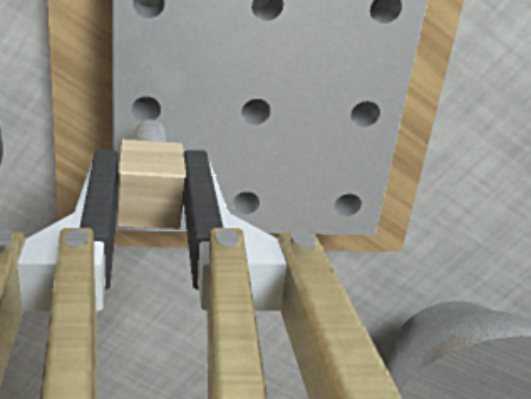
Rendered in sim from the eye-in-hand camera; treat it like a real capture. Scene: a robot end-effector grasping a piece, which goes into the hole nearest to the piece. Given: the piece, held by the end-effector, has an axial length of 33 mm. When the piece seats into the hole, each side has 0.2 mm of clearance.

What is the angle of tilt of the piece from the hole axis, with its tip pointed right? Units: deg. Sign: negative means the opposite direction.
0
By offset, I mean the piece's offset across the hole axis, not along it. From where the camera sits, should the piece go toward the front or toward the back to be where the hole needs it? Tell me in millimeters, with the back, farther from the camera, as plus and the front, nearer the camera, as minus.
-3.1 mm
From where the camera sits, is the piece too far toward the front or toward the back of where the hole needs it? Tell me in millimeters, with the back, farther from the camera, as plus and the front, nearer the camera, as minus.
+3.1 mm
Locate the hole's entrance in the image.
(146, 109)
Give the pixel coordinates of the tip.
(149, 132)
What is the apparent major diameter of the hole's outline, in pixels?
30
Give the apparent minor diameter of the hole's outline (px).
26
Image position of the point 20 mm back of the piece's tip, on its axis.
(150, 170)
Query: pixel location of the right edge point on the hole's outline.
(161, 109)
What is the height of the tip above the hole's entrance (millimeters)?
9.3
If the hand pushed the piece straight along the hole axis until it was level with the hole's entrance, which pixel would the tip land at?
(149, 117)
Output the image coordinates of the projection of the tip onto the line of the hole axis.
(146, 123)
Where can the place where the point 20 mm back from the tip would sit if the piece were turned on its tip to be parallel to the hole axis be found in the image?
(150, 170)
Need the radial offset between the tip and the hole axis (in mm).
3.3
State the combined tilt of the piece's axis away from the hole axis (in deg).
0
